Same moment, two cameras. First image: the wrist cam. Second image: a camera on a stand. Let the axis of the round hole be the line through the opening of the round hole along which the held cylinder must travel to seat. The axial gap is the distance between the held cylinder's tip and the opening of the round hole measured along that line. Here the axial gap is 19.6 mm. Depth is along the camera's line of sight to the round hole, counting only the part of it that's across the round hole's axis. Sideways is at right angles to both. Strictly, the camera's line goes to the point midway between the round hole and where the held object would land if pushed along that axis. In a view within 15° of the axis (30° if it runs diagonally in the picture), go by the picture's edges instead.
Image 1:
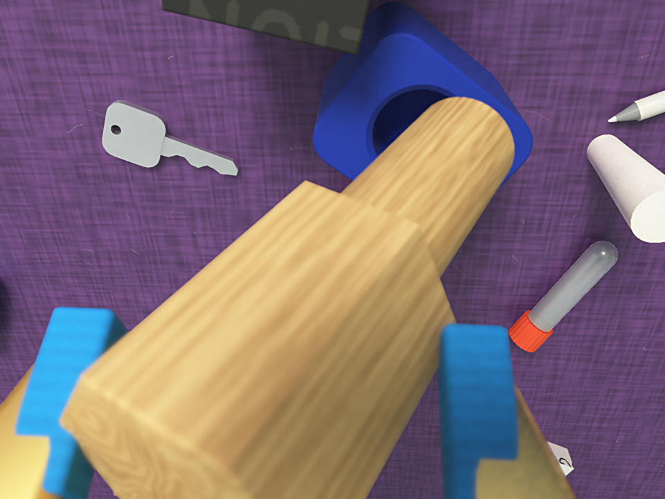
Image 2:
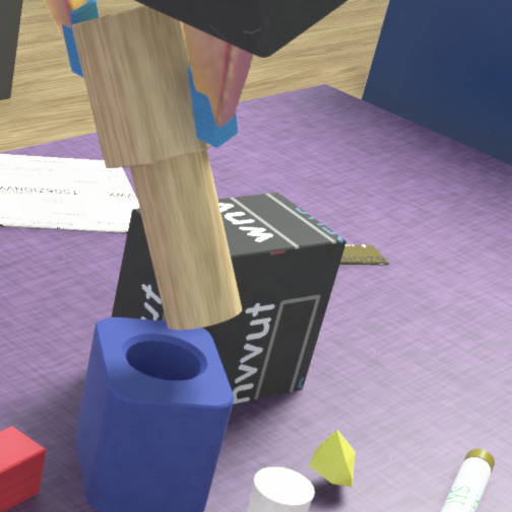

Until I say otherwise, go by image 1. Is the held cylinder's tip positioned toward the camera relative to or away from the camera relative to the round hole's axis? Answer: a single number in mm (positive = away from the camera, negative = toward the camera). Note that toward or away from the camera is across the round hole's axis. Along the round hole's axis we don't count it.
-2.1
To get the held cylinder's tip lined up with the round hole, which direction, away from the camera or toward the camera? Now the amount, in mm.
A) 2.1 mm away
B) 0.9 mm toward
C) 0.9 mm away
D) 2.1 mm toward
A
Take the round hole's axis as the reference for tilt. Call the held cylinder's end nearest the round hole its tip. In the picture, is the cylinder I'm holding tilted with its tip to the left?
No
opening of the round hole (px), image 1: (419, 138)
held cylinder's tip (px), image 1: (462, 147)
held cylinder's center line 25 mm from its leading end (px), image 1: (423, 194)
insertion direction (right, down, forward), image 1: [0.05, -0.54, 0.84]
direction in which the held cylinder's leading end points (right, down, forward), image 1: [0.51, -0.55, 0.67]
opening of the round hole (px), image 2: (164, 356)
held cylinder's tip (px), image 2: (204, 317)
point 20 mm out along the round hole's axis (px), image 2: (175, 308)
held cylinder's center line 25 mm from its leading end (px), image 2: (188, 248)
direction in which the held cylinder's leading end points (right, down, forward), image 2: [0.25, 0.94, 0.24]
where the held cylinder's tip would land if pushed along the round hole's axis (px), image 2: (193, 364)
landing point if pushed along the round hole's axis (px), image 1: (452, 120)
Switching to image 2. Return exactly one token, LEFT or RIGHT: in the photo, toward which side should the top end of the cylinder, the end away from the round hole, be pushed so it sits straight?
RIGHT
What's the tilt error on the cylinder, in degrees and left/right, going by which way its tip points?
25° right
